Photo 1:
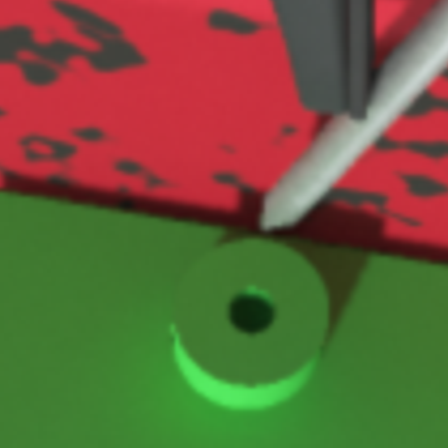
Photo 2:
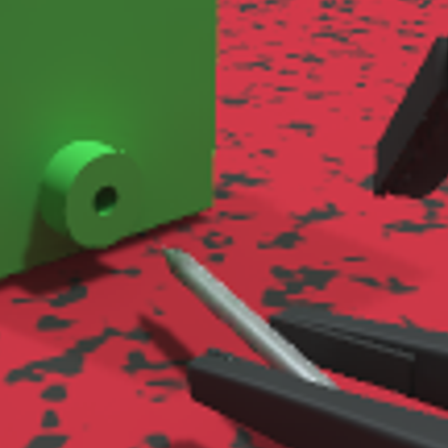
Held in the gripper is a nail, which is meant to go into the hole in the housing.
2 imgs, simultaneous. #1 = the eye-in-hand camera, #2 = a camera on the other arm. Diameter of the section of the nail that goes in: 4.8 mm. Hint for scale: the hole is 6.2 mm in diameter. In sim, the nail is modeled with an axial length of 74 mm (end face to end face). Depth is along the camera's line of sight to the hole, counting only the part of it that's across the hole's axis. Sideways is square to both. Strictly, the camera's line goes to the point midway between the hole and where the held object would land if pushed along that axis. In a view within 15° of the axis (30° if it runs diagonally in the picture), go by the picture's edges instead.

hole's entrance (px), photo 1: (252, 311)
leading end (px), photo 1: (264, 225)
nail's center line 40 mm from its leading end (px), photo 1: (394, 84)
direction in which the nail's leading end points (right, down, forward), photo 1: [-0.42, 0.45, 0.79]
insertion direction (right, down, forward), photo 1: [-0.15, 0.51, 0.84]
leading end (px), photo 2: (163, 249)
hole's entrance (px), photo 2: (105, 200)
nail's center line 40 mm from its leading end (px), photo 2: (266, 343)
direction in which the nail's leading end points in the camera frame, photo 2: [-0.40, -0.28, 0.87]
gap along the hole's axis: 18.0 mm
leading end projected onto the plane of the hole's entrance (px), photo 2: (105, 220)
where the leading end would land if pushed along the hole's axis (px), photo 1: (258, 280)
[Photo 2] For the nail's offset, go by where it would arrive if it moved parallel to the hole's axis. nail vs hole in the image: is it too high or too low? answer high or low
low
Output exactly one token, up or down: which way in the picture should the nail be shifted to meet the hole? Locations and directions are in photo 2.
up
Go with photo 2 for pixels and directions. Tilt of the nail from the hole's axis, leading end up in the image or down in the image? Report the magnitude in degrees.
up, 9 deg
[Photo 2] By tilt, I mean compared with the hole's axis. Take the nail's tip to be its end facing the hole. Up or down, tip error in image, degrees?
Up 9°
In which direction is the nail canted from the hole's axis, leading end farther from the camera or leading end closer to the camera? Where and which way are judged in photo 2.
farther
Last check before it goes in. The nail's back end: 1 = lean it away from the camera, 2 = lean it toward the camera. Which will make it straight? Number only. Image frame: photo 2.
1
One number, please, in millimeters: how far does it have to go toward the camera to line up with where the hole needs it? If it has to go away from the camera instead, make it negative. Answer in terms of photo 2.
+2.4 mm
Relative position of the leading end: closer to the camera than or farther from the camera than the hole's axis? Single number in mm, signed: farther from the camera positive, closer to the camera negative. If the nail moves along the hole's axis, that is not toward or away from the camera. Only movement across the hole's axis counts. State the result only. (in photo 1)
+4.3
